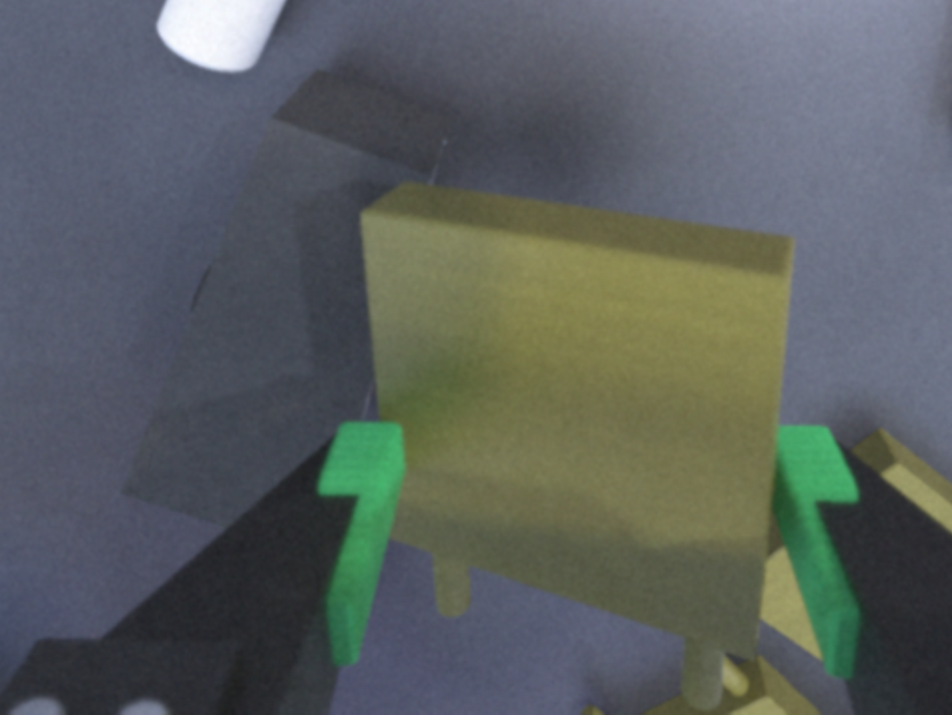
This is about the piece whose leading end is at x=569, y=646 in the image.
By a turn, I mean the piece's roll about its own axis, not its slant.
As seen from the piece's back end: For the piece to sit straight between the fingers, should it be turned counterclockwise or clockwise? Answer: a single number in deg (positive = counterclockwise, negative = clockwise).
+20
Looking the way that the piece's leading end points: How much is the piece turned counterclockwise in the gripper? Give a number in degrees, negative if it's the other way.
-20
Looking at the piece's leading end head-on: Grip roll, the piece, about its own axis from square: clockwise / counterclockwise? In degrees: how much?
20 degrees counterclockwise
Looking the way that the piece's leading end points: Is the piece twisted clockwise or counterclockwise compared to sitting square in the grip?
clockwise
